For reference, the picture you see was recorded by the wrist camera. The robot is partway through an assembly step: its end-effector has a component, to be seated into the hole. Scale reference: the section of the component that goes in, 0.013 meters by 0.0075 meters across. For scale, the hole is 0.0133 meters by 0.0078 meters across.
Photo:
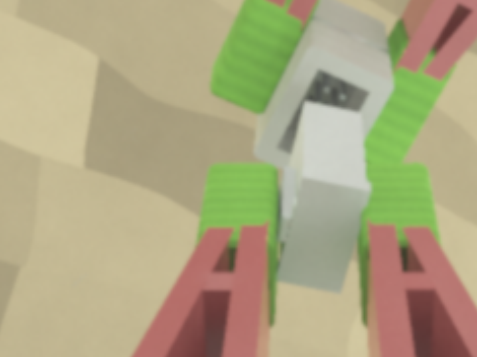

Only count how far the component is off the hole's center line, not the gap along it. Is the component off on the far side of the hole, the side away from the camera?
Yes

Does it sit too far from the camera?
Yes.

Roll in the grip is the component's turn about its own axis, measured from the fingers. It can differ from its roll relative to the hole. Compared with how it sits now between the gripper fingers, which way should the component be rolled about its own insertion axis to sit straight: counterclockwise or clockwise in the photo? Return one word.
counterclockwise

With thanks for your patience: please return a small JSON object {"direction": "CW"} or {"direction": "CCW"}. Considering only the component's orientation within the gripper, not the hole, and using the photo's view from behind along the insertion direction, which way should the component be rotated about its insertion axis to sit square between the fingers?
{"direction": "CCW"}

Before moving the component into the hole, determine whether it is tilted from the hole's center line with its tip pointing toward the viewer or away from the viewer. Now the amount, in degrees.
0°

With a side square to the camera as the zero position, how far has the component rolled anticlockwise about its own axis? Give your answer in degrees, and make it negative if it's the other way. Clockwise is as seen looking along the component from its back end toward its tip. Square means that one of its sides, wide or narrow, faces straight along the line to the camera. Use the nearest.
-13

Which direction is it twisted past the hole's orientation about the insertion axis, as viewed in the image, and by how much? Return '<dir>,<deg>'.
counterclockwise,13

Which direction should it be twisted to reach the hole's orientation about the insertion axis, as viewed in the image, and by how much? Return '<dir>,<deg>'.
clockwise,13
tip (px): (321, 149)
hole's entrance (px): (322, 120)
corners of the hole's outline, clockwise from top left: (318, 68), (370, 92), (326, 170), (276, 148)
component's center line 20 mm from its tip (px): (321, 227)
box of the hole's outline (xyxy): [276, 68, 370, 170]
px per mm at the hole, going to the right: 7.3
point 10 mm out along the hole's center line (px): (322, 154)
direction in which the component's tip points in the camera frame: [0.01, -0.51, 0.86]

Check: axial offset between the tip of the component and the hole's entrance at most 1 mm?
no
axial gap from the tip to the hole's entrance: 7.0 mm
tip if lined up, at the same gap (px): (322, 143)
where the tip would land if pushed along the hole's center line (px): (321, 126)
